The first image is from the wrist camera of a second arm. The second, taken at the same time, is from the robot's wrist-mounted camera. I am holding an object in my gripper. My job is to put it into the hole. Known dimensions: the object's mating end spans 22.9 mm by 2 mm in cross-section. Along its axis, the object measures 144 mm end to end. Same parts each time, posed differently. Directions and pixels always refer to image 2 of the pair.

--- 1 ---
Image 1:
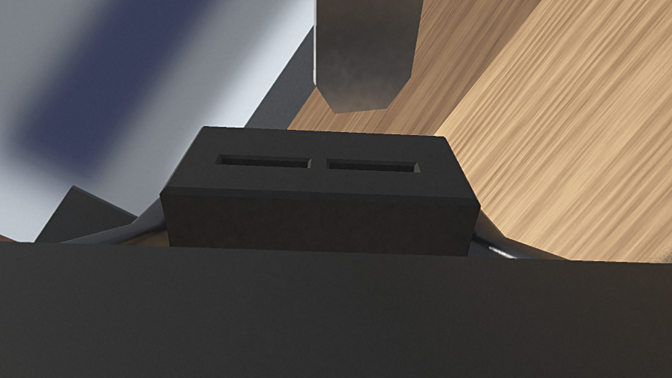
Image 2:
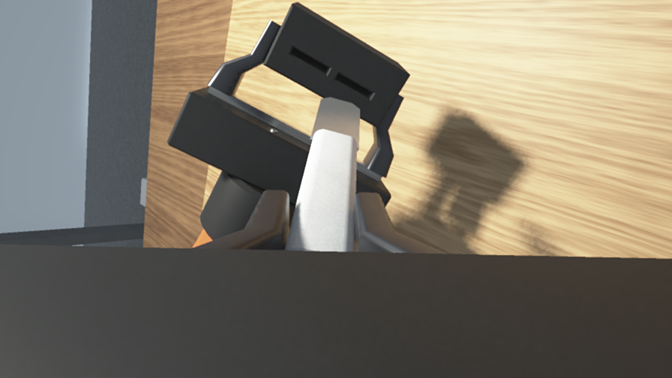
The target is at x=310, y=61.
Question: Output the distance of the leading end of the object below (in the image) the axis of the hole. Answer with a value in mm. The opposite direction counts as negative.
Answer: 19.5

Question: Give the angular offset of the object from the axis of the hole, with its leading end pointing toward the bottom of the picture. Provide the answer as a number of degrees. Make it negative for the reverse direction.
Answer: -6

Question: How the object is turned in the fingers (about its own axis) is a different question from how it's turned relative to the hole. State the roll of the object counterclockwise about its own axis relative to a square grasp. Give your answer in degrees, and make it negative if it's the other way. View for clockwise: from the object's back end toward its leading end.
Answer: -12

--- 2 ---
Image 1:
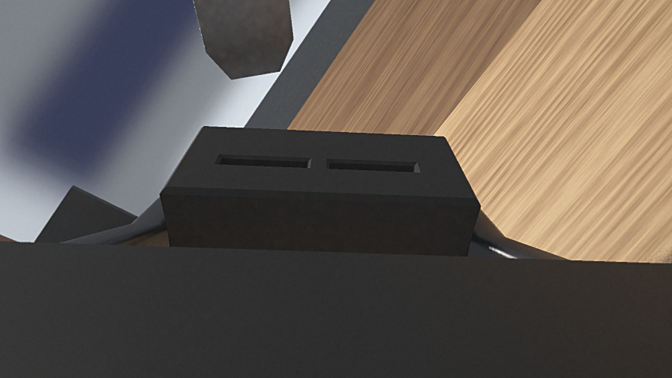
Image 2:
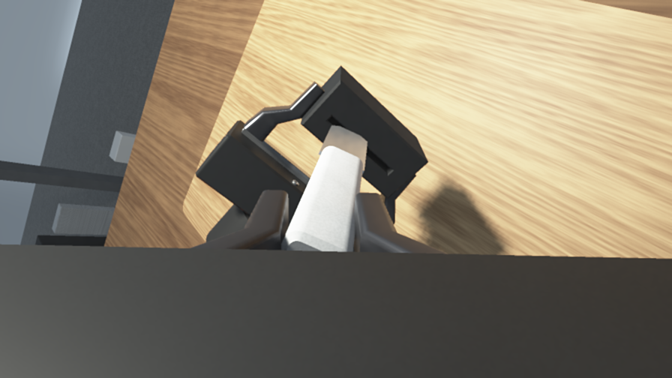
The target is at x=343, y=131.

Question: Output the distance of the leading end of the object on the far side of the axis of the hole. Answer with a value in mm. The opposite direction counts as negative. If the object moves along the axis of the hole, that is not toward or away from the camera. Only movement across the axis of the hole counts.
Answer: -7.1

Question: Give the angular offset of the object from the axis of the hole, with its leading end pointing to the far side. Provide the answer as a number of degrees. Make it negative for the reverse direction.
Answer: 5

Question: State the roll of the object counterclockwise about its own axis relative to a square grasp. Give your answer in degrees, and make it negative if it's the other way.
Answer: -22

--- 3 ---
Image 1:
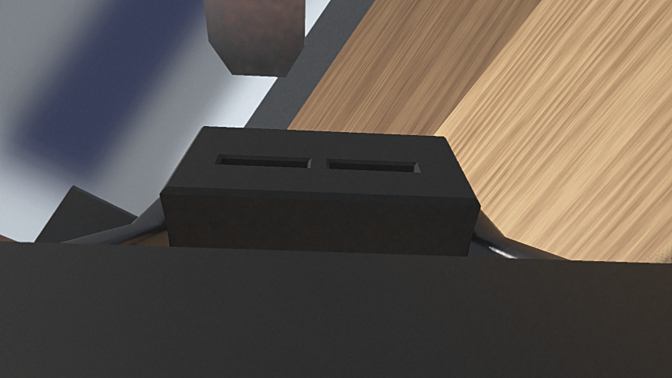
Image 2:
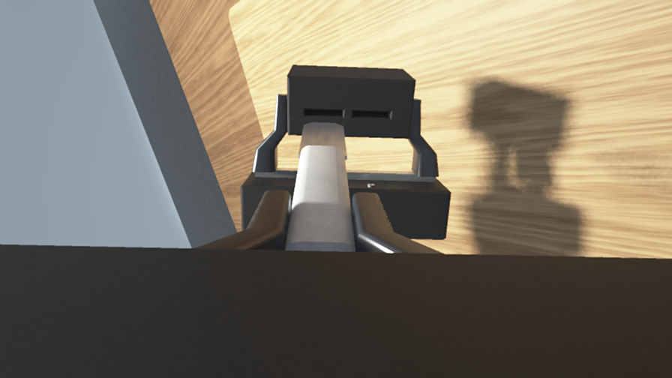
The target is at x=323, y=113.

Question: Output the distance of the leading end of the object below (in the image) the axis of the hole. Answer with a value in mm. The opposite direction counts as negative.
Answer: 0.0

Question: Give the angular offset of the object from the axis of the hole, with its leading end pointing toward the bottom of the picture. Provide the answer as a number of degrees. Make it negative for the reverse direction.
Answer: 0

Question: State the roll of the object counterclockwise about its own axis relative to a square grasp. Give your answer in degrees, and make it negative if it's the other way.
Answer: 0
